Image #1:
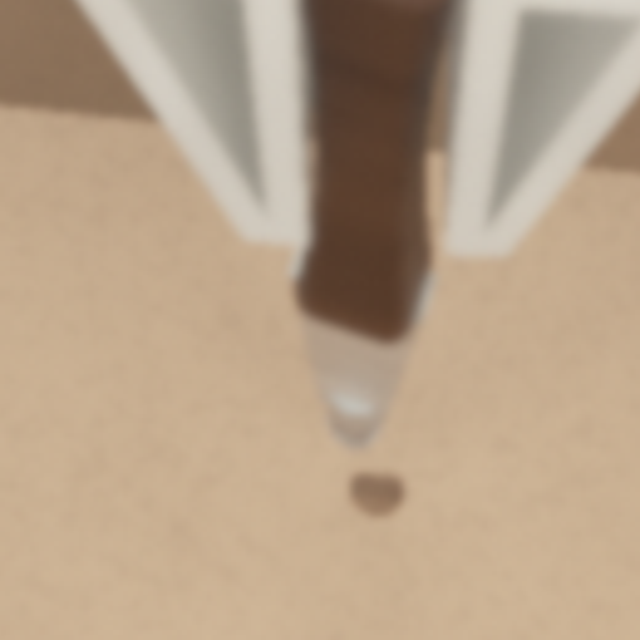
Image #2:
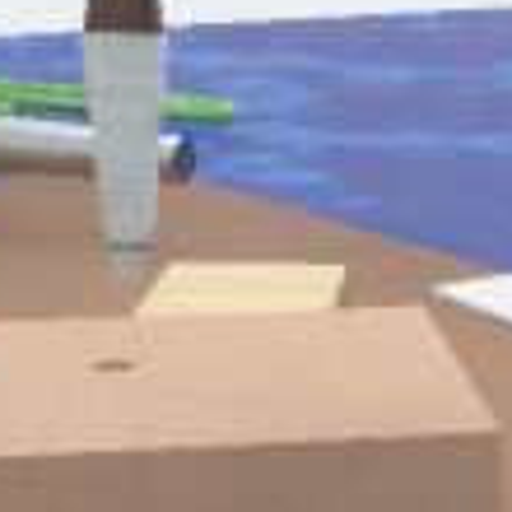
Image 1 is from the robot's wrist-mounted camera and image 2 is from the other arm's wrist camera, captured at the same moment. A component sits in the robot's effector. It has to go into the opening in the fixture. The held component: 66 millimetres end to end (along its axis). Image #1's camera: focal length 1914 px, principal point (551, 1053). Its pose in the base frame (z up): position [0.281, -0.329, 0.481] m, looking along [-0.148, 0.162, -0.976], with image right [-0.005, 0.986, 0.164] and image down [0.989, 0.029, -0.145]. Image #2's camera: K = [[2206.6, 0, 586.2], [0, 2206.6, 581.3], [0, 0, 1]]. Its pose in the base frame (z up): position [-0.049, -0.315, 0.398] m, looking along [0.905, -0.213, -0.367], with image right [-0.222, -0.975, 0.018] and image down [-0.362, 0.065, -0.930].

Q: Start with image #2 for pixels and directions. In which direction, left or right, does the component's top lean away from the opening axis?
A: Right
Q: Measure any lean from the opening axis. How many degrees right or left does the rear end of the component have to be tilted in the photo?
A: 2° left.
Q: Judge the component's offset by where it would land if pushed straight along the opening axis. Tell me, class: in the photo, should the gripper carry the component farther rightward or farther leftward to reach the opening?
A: It should carry it farther leftward.
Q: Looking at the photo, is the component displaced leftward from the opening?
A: No
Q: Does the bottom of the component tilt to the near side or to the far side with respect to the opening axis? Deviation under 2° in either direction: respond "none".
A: Near side
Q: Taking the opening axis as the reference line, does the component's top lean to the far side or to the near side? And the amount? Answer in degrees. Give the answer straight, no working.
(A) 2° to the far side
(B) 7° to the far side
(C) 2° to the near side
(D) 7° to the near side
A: B
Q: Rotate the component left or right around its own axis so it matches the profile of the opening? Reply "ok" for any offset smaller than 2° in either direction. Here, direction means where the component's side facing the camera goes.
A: Right
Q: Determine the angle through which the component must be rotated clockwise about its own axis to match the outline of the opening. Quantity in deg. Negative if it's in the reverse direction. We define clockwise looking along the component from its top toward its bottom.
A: -16
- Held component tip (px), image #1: (354, 424)
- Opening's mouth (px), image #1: (376, 490)
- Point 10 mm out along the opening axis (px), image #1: (386, 437)
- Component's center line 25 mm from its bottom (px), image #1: (362, 291)
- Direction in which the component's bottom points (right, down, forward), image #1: [-0.12, 0.03, 0.99]
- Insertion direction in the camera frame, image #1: [-0.16, 0.14, 0.98]
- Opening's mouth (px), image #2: (112, 366)
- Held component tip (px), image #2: (130, 276)
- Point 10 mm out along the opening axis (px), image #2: (107, 283)
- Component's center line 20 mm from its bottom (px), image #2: (126, 101)
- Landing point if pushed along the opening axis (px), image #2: (135, 366)
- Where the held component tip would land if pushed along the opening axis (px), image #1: (346, 483)
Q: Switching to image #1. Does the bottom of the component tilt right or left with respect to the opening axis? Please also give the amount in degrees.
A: 1° right
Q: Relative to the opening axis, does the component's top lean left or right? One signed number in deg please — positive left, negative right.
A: 1
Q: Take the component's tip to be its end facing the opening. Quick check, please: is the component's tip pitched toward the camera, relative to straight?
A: No
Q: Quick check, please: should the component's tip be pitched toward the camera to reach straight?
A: Yes
